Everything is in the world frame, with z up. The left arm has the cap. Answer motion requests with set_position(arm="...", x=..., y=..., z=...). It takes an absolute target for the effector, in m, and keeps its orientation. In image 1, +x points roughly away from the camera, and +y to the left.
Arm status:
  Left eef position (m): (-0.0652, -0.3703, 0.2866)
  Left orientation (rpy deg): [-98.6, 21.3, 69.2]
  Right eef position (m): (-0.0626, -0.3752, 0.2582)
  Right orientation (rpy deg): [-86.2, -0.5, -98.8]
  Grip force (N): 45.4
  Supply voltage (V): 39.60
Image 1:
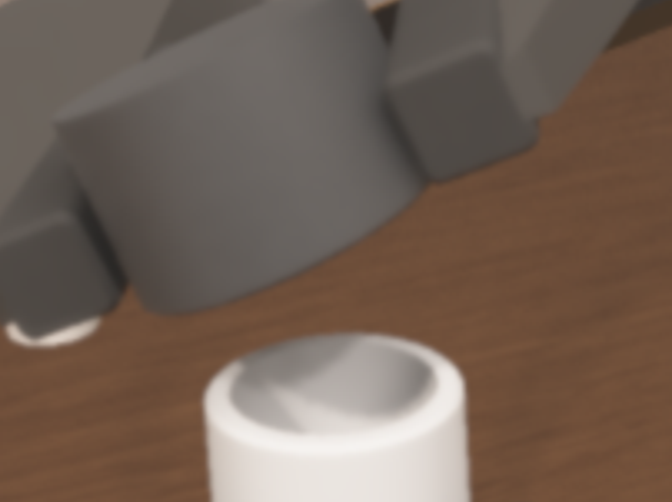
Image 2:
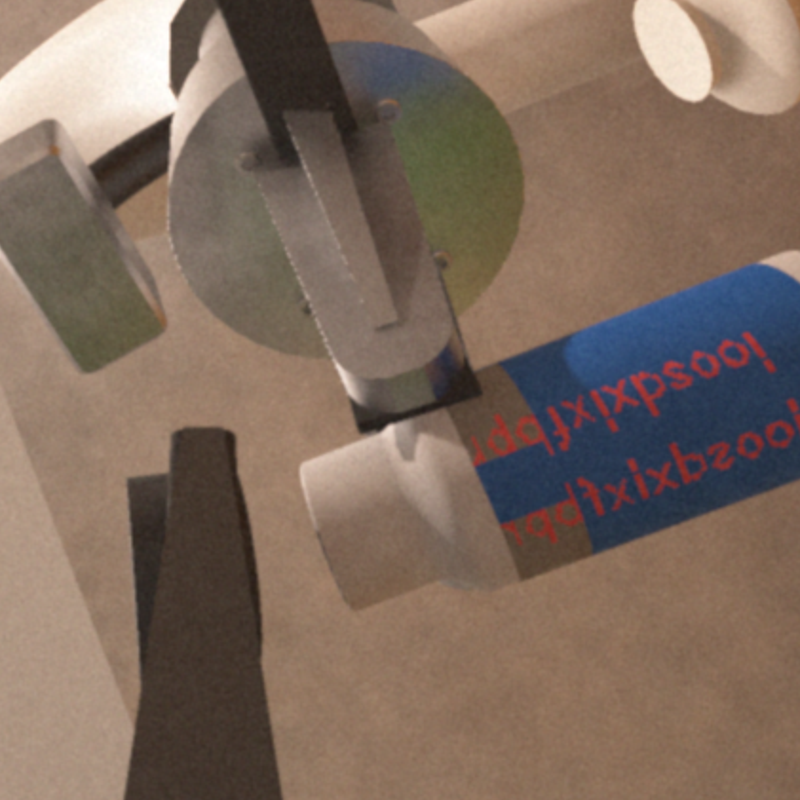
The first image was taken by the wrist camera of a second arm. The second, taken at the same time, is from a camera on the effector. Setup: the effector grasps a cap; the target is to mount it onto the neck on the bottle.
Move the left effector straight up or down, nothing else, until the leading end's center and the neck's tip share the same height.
set_position(arm="left", x=-0.0652, y=-0.3703, z=0.2770)
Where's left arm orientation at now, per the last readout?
[-98.6, 21.3, 69.2]
